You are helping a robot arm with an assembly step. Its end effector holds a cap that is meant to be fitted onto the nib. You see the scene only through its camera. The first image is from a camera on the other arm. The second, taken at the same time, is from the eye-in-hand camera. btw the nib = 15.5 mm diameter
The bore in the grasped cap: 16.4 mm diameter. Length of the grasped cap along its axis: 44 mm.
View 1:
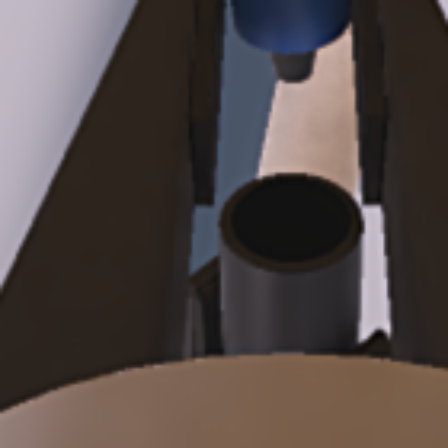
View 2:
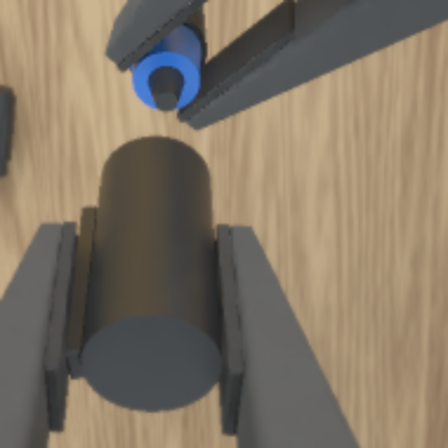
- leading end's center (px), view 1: (291, 218)
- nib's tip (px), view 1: (294, 72)
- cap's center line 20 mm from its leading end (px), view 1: (291, 325)
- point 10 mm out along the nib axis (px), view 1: (296, 135)
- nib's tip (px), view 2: (166, 102)
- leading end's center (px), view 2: (155, 181)
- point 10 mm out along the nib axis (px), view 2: (166, 130)
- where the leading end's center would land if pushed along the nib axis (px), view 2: (156, 103)
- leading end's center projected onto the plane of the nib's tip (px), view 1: (283, 64)
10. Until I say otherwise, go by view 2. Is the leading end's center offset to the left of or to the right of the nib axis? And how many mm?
left, 2 mm
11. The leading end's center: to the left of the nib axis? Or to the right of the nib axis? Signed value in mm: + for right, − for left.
-2
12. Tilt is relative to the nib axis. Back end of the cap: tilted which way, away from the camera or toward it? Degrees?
Toward the camera, 2.1°
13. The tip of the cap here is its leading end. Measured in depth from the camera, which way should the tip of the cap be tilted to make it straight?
Toward the camera
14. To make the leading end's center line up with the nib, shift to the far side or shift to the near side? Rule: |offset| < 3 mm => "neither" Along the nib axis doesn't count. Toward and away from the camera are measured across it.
neither
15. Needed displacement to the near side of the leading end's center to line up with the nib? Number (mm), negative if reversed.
0
